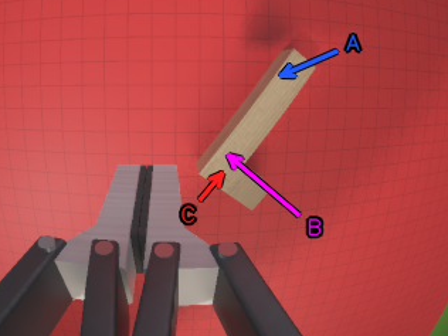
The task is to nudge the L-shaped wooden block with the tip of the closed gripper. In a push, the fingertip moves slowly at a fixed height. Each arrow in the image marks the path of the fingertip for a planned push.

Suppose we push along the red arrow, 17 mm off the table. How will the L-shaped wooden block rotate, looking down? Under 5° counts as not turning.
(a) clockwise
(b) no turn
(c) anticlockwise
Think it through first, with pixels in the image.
The push goes from (200, 199) to (221, 173).
In the image, it goes mostly up.
The center of mass is at (252, 132).
The push's line passes through the center of mass.
Pushing up, through the center of mass, slides it with almost no turn.
Answer: b
